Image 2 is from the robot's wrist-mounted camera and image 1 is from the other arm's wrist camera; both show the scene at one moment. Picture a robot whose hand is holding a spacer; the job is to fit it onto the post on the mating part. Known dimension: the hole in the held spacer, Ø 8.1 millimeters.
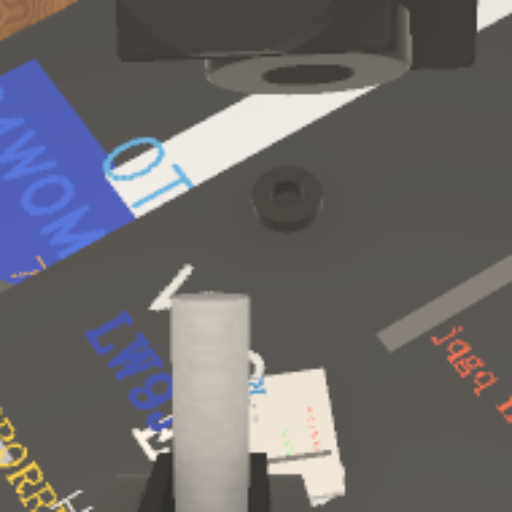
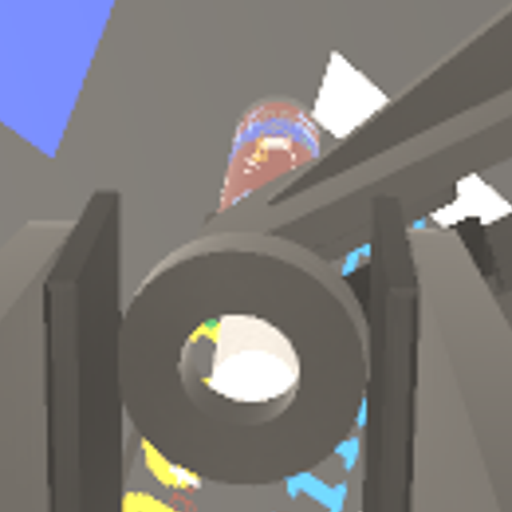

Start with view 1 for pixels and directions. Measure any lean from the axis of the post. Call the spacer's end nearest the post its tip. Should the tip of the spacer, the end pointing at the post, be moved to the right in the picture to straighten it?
No

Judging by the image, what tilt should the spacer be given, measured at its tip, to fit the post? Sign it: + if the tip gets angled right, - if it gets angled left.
-2.1°

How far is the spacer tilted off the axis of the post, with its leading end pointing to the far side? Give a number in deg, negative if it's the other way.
-8.0

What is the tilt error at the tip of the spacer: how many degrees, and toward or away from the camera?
8.0° toward the camera

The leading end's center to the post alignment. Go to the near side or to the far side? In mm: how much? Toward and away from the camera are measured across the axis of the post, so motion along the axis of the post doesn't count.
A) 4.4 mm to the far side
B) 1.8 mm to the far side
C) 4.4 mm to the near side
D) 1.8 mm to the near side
A

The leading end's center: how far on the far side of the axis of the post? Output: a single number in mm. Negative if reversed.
-4.4
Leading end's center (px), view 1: (307, 75)
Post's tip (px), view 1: (209, 296)
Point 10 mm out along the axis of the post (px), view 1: (208, 183)
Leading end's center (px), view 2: (248, 347)
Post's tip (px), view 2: (253, 394)
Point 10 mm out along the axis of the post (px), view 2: (249, 436)
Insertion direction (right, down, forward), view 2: [0.03, -0.30, 0.95]
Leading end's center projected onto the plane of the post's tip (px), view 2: (255, 278)
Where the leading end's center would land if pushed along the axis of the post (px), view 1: (304, 302)

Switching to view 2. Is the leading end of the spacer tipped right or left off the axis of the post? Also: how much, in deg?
5.6 degrees right

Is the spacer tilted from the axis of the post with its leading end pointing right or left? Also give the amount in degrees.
5.6 degrees right

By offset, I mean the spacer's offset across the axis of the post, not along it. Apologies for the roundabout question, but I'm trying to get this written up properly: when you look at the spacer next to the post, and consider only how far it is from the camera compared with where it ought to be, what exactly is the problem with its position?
It's too close to the camera

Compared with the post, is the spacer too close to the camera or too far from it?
Too close
